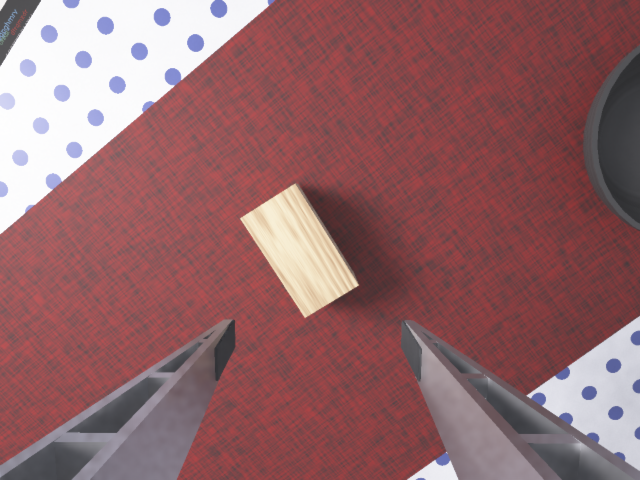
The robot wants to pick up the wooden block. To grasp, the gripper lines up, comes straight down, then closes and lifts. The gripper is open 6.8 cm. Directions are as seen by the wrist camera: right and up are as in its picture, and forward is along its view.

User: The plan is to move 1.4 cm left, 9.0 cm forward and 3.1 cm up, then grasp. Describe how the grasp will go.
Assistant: It's held firmly, and lifts cleanly.

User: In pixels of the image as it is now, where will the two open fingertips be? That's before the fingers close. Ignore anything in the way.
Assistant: (243, 250) and (351, 251)

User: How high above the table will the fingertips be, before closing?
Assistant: 1.6 cm

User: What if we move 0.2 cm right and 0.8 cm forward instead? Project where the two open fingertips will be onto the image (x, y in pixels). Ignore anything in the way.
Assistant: (244, 328) and (402, 329)

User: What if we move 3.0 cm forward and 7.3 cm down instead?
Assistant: (248, 470) and (388, 470)

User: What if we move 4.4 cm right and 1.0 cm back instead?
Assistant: (344, 339) and (521, 340)

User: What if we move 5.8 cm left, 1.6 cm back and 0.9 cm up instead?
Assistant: (69, 317) and (253, 318)

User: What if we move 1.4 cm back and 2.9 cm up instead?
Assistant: (227, 265) and (408, 266)

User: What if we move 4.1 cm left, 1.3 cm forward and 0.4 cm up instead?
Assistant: (149, 317) and (303, 317)

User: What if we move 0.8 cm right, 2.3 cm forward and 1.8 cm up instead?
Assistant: (261, 283) and (408, 284)

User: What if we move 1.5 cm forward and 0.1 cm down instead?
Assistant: (242, 328) and (394, 328)
